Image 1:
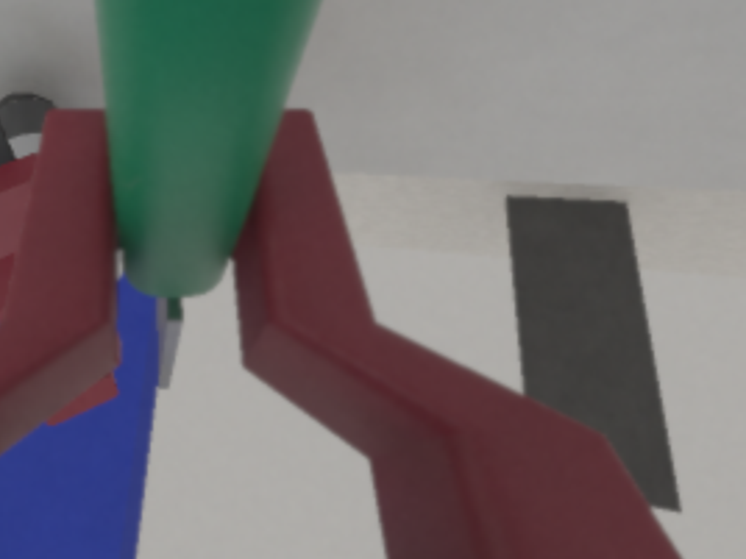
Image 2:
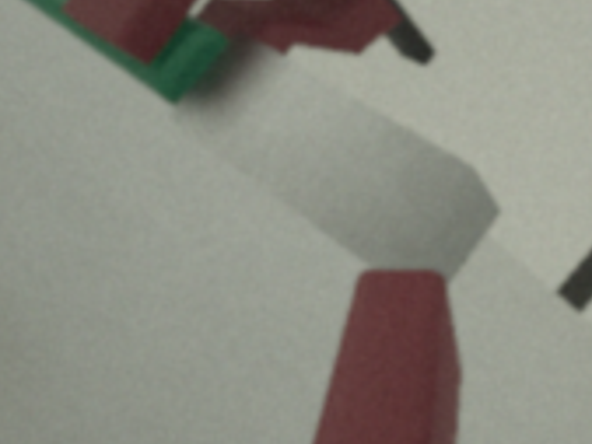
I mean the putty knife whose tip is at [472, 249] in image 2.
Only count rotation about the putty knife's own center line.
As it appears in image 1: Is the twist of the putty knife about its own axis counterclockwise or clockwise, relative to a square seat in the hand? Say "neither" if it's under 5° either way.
neither
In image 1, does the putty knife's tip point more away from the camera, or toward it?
Away
